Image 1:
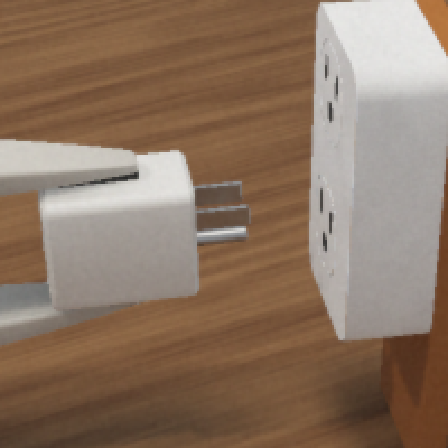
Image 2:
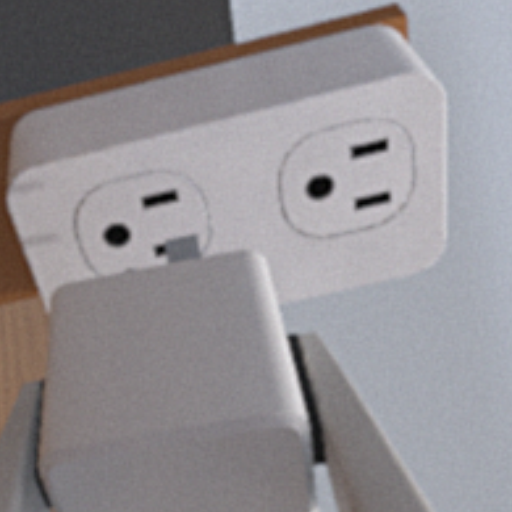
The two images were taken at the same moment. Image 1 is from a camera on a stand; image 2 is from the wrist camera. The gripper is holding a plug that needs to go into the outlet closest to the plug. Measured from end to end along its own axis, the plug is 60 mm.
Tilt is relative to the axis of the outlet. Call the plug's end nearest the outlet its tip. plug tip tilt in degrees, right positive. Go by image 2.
2
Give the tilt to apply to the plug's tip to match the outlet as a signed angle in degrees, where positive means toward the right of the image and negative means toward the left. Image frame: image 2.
-2°
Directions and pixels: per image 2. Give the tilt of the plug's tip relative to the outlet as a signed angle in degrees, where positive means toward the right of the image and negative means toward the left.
+2°
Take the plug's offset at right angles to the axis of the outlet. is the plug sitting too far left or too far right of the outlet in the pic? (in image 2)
too far right
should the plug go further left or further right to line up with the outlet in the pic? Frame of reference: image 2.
further left
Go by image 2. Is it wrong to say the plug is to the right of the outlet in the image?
No
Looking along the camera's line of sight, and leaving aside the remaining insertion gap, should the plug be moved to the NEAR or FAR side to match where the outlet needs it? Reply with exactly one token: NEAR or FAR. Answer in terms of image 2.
FAR
